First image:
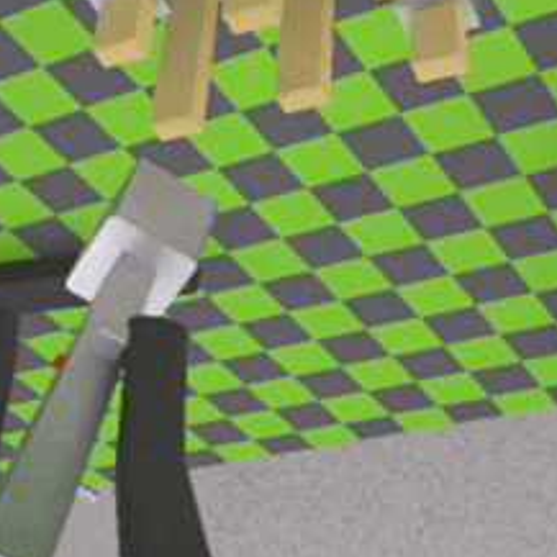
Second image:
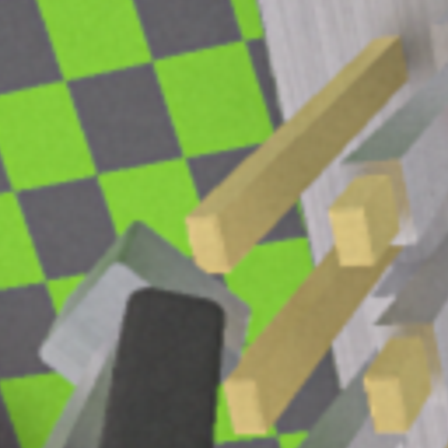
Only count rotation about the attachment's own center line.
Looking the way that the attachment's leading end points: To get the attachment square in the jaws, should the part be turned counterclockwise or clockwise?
Counterclockwise
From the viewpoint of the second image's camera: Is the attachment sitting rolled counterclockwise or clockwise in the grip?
Clockwise
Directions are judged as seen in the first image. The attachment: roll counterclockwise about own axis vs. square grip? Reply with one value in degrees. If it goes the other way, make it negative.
-25.0
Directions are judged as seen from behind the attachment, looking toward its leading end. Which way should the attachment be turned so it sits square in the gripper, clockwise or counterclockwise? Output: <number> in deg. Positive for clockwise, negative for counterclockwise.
-25.0
